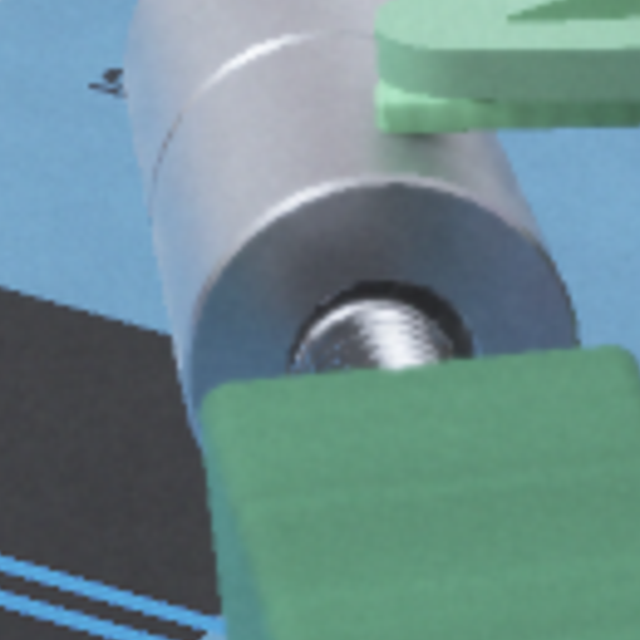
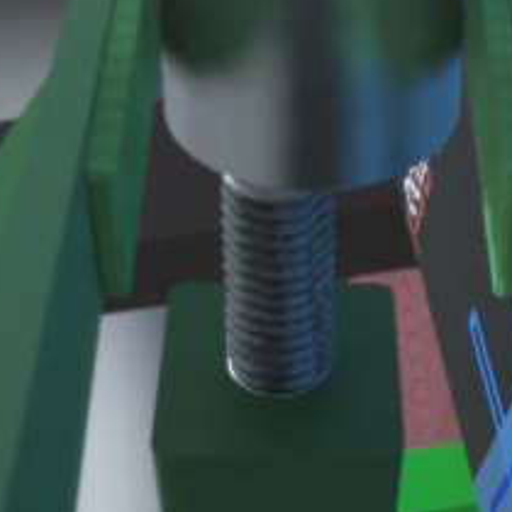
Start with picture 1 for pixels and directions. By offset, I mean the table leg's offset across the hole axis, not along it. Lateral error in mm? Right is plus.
-0.7 mm

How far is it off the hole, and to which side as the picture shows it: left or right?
0.7 mm to the left

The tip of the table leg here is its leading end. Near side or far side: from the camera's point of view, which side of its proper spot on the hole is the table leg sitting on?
Near side

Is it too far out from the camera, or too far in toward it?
Too far in toward the camera, 3.2 mm.

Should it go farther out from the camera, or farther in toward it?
Farther out from the camera, 3.2 mm.
